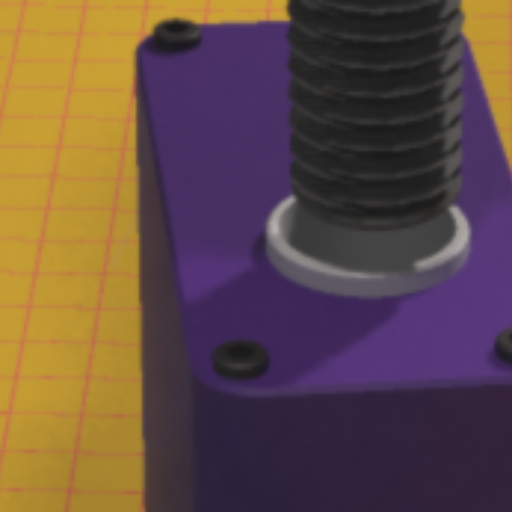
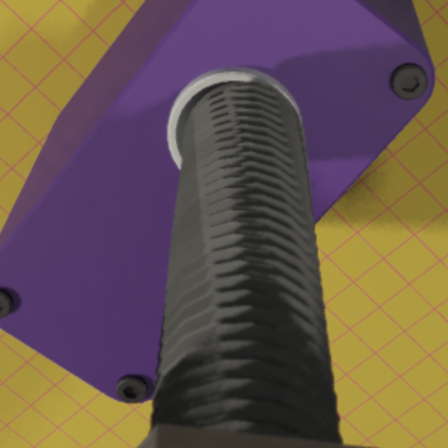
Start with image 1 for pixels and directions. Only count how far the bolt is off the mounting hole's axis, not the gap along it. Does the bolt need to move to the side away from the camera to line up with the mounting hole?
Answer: Yes

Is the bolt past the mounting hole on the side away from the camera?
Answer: No

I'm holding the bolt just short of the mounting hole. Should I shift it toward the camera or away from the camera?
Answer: I should shift it away from the camera.

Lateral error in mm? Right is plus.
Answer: 0.9 mm

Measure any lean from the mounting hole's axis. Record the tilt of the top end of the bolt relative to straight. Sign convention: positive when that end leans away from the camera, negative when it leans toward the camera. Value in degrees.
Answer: -2°

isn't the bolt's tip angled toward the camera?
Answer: no
